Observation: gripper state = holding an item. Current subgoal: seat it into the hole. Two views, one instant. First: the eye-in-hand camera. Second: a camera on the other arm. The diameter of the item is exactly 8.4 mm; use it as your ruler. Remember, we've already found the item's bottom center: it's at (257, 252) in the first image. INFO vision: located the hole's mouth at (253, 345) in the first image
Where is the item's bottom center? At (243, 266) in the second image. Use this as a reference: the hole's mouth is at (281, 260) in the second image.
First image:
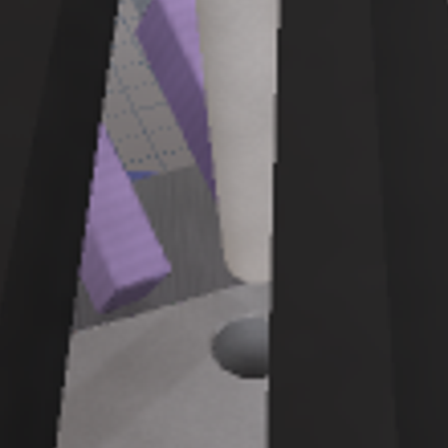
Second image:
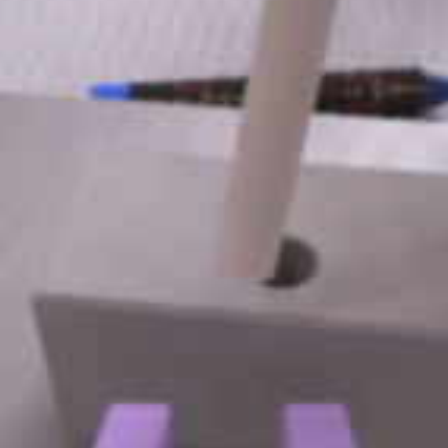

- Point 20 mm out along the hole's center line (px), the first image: (252, 233)
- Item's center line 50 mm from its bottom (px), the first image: (243, 60)
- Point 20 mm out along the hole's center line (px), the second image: (283, 148)
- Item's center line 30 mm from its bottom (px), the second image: (292, 40)
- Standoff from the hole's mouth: 6.9 mm
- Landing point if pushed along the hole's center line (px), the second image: (244, 301)
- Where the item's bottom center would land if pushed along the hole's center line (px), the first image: (257, 289)

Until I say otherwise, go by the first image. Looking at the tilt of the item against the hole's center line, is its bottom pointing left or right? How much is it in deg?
Right, 1°

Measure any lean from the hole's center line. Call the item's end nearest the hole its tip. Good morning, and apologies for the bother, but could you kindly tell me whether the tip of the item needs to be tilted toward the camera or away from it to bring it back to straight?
Toward

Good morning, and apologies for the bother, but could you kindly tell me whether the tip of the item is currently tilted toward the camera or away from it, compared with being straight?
Away

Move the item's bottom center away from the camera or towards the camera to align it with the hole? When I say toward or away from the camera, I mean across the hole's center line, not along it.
Towards

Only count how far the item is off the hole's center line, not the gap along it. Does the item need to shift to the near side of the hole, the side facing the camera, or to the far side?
near

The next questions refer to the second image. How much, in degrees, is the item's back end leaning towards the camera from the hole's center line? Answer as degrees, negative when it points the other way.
-18
